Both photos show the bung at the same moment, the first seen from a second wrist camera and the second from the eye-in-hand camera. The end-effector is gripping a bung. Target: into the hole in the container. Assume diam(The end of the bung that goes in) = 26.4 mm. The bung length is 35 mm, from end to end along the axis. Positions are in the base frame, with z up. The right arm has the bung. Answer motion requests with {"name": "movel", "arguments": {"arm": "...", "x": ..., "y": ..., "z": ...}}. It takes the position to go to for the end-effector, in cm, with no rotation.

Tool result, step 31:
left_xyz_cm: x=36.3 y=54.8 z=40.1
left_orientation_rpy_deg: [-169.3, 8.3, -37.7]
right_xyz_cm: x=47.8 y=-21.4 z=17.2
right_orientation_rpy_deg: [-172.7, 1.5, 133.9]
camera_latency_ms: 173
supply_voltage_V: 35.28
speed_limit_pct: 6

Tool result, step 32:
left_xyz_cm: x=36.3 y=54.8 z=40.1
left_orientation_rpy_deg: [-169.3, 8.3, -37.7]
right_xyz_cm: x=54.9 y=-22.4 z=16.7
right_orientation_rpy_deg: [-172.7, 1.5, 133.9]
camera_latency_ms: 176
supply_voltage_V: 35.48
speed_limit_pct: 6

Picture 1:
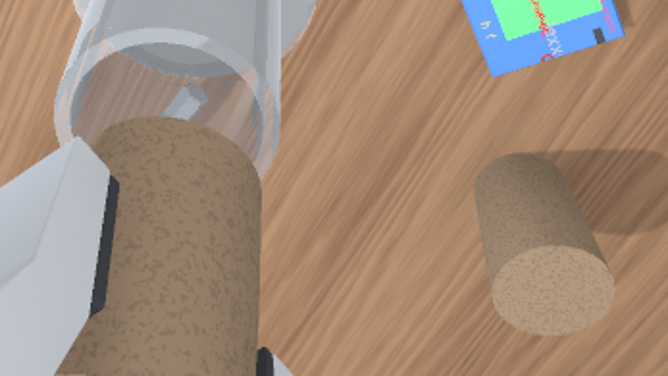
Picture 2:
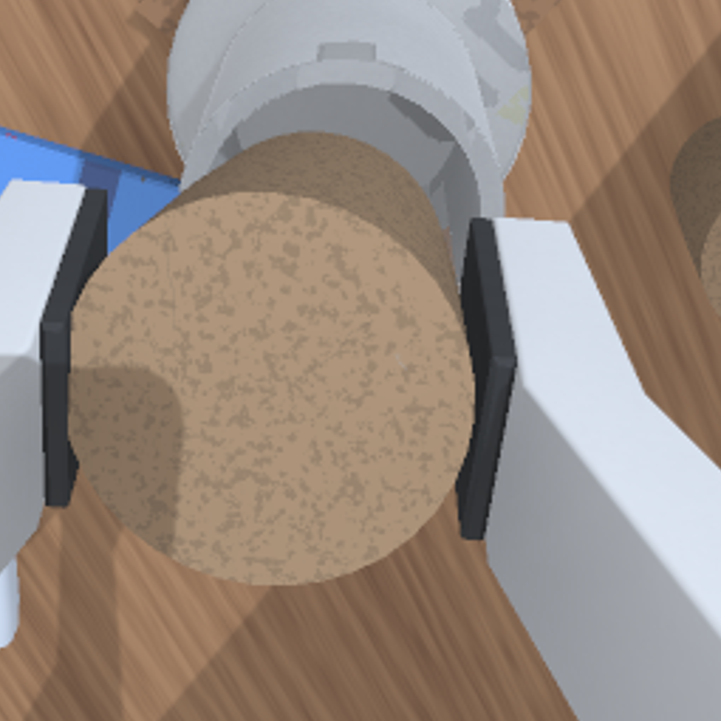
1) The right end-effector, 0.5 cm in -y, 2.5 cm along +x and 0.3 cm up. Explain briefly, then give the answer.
Now at x=54.9 y=-22.4 z=16.7
Move by x=2.5 y=-0.5 z=0.3
x: 54.9 + 2.5 = 57.4
y: -22.4 - 0.5 = -22.9
z: 16.7 + 0.3 = 17.0
Final answer: {"name": "movel", "arguments": {"arm": "right", "x": 57.4, "y": -22.9, "z": 17.0}}

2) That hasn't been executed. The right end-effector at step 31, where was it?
x=47.8 y=-21.4 z=17.2

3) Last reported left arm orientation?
[-169.3, 8.3, -37.7]
